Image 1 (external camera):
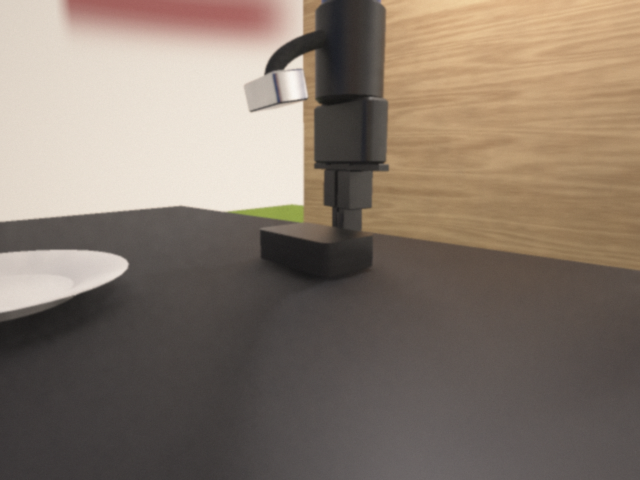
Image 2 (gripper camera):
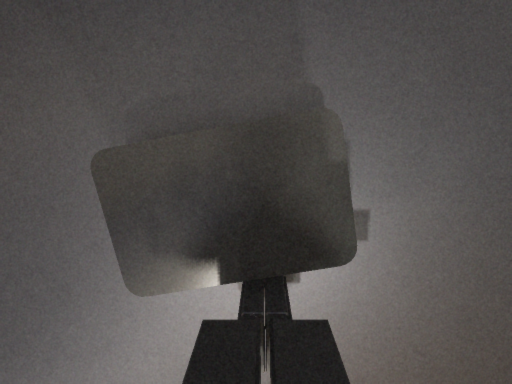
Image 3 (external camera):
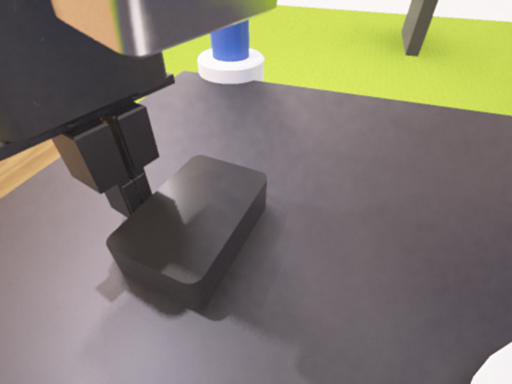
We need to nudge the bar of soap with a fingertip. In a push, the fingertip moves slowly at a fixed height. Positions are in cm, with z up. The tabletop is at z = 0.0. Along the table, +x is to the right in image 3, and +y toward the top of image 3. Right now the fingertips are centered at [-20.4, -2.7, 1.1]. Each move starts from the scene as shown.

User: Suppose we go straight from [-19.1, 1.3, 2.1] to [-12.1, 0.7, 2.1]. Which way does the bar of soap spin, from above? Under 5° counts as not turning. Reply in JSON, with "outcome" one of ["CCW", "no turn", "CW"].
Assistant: {"outcome": "CW"}

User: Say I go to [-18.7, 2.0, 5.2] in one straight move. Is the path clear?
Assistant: Yes

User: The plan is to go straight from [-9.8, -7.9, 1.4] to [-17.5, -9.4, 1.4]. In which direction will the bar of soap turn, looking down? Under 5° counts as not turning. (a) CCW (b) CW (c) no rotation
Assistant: b
